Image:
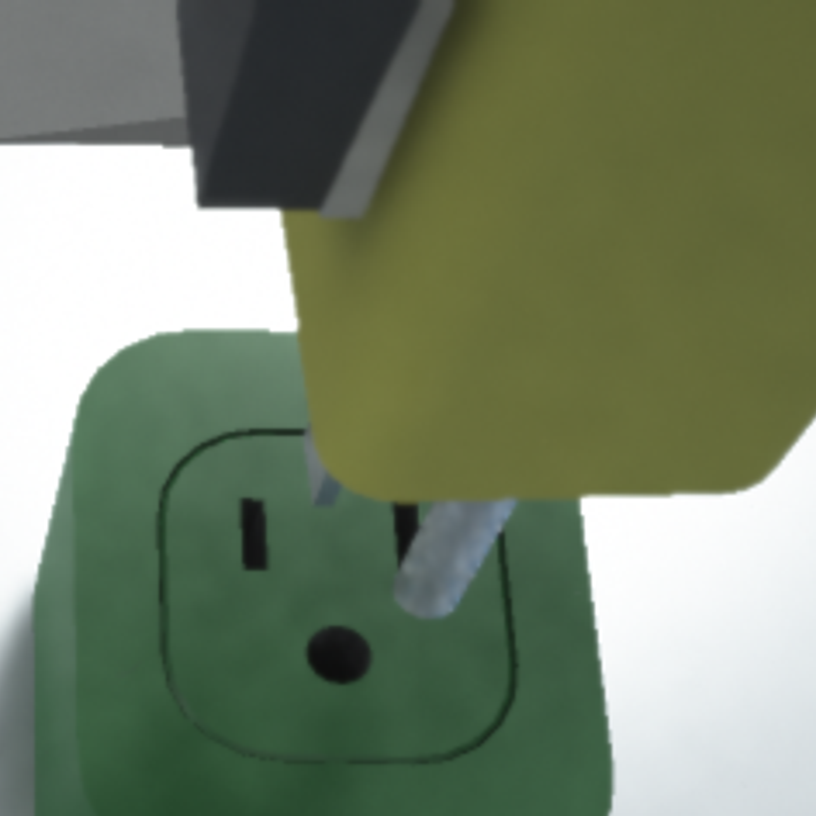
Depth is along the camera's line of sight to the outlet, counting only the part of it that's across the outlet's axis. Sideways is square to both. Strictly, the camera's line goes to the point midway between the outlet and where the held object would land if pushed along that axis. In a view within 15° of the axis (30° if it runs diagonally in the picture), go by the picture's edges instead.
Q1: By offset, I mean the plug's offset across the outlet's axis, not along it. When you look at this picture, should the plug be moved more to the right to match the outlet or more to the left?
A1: left
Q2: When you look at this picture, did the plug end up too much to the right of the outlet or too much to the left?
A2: right
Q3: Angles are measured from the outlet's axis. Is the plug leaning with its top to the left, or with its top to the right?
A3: Top to the left
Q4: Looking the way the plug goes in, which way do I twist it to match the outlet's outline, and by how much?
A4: Clockwise, 2°
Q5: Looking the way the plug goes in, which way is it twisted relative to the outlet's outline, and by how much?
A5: Counterclockwise, 2°
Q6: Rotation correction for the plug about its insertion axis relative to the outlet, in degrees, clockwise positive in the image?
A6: +2
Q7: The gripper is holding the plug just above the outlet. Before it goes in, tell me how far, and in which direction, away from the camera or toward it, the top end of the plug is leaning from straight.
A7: 4 degrees, away from the camera
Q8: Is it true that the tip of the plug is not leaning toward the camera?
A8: No
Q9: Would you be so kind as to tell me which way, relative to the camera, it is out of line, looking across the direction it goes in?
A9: Toward the camera
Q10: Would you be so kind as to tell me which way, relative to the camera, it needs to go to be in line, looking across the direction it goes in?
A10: Away from the camera
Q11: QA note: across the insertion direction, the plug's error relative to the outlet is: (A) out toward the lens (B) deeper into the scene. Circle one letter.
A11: A
